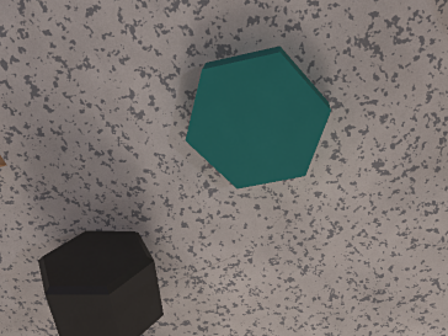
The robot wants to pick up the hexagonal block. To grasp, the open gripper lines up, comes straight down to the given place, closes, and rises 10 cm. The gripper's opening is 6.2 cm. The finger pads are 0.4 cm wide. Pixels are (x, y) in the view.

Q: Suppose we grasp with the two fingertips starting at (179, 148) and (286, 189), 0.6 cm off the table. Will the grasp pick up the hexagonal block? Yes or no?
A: No
